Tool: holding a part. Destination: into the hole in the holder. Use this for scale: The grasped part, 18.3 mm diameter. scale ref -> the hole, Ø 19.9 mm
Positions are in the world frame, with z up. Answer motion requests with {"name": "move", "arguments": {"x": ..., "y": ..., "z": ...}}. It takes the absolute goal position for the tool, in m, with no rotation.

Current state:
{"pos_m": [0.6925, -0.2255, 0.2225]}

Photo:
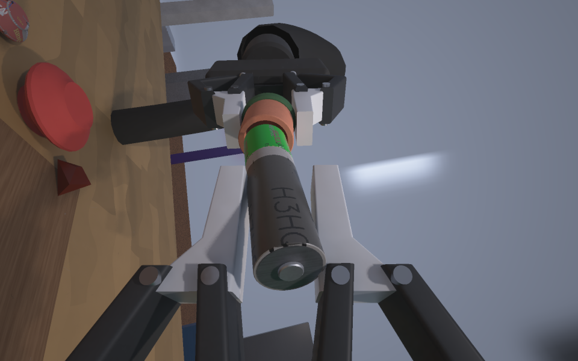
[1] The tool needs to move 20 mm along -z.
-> {"name": "move", "arguments": {"x": 0.6925, "y": -0.2255, "z": 0.2025}}
